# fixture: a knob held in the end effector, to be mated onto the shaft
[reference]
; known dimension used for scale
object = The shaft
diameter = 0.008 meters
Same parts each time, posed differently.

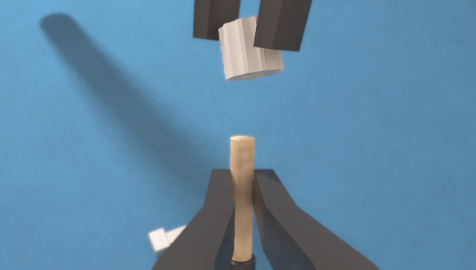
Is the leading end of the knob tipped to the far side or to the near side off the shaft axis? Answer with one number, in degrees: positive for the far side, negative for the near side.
-7
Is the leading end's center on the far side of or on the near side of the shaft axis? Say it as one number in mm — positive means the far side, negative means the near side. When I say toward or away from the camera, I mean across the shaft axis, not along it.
-2.7
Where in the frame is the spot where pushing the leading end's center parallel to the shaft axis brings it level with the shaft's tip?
(252,139)

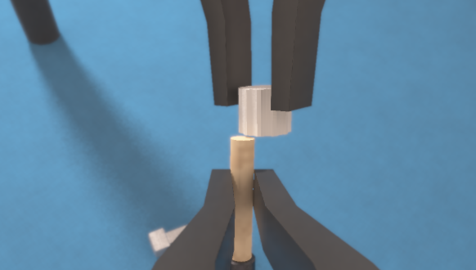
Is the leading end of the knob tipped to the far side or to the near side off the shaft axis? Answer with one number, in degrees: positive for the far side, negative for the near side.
+2
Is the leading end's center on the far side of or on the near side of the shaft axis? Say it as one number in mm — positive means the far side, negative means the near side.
+7.5
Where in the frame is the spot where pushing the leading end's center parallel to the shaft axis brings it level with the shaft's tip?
(264,134)

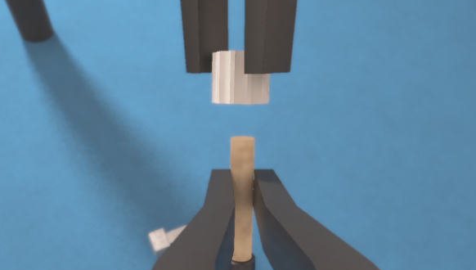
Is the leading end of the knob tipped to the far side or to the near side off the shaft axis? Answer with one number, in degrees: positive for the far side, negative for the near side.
-2
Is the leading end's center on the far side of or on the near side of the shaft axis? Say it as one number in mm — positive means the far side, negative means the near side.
-1.4
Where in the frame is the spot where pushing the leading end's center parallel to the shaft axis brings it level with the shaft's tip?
(239,138)
